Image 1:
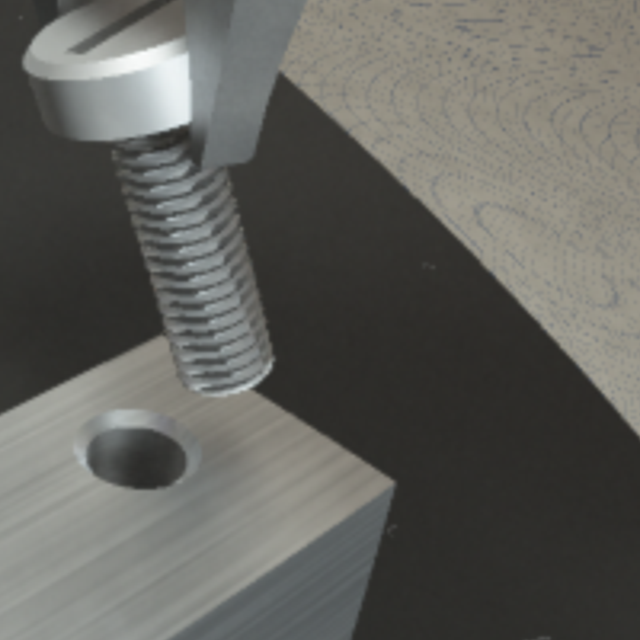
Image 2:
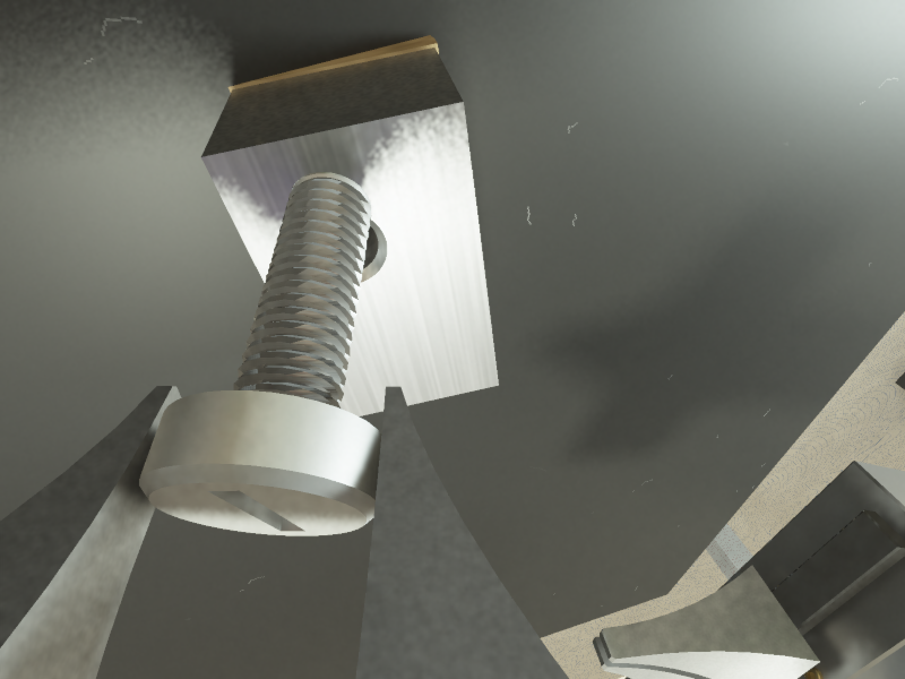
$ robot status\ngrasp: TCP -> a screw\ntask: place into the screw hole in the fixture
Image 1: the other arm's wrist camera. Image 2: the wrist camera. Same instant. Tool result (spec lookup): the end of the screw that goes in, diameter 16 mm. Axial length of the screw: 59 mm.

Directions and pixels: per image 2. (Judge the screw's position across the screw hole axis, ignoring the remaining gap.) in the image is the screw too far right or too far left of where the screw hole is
too far left
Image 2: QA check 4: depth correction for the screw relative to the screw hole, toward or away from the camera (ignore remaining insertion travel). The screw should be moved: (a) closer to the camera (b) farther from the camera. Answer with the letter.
b
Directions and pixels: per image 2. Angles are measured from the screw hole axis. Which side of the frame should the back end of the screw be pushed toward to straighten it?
Right
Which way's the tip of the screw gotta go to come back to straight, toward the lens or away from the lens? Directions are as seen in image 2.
Away
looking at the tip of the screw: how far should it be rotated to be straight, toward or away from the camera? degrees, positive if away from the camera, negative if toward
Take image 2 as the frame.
+16°
